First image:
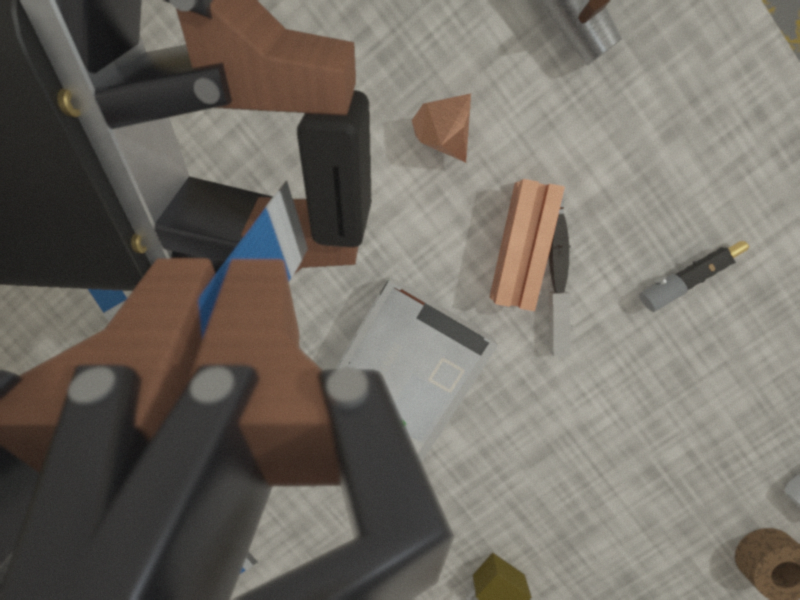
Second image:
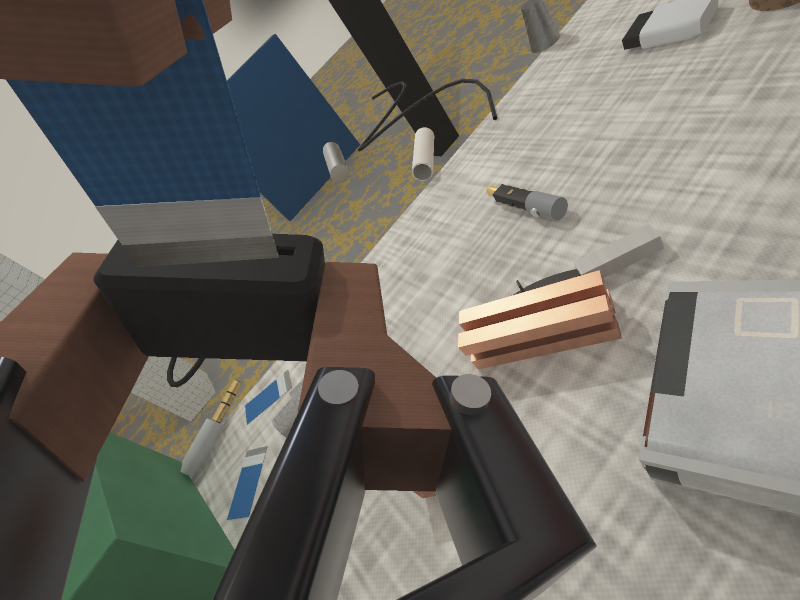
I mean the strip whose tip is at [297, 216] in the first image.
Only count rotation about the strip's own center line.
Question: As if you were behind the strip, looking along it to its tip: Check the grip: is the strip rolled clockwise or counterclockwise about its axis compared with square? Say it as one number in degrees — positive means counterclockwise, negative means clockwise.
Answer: +7
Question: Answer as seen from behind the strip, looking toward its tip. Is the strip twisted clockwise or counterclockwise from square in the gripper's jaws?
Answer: counterclockwise
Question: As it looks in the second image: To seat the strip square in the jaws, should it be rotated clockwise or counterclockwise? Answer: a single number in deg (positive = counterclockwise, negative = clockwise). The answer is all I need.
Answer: -7
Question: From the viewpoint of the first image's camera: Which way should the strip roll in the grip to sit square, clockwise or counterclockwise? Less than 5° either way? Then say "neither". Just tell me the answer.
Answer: clockwise
